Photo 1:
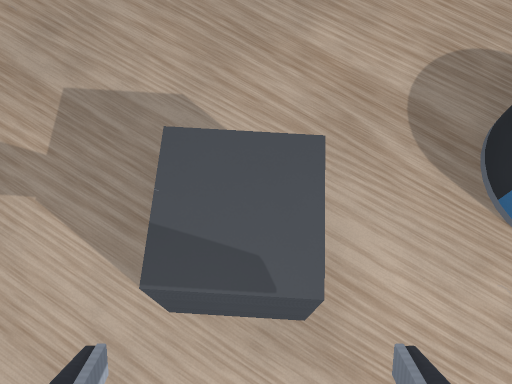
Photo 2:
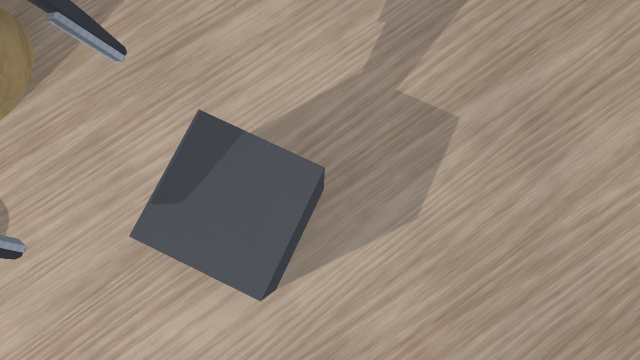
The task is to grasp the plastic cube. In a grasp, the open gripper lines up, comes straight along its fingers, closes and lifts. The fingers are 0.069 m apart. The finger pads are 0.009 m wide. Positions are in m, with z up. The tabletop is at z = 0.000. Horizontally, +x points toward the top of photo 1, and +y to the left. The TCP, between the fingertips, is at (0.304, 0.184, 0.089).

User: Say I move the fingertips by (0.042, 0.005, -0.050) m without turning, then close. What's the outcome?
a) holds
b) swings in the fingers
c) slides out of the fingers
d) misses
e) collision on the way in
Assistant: a

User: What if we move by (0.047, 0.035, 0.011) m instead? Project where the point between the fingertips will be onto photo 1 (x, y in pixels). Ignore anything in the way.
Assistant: (117, 162)

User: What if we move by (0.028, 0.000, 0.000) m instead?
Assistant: (251, 247)

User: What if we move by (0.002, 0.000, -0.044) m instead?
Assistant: (250, 356)
